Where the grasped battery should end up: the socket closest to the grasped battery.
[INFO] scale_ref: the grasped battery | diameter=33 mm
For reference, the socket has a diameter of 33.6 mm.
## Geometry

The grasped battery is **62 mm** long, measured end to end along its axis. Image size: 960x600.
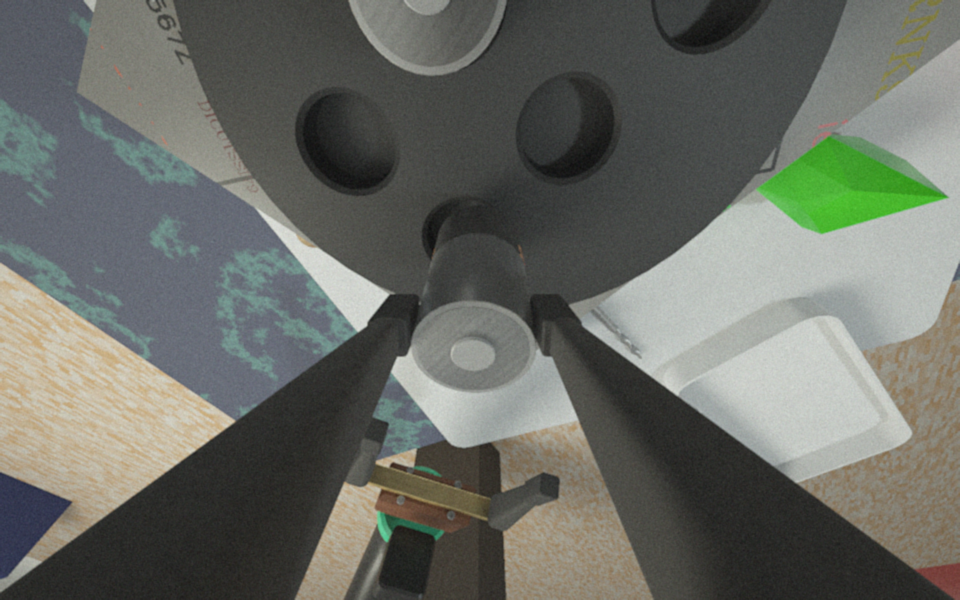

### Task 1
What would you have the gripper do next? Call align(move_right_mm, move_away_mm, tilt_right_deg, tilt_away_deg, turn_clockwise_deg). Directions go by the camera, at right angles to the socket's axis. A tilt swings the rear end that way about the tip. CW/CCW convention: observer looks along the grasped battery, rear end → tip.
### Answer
align(-5.6, 3.3, 1, 0, 0)
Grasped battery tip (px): (479,244)
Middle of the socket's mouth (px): (465,239)
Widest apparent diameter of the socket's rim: 79 px
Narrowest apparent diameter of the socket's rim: 71 px
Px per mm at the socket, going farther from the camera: 2.1
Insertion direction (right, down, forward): [0.00, -0.59, 0.81]
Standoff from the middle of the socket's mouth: 10.5 mm
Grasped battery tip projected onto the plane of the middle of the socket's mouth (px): (479,232)
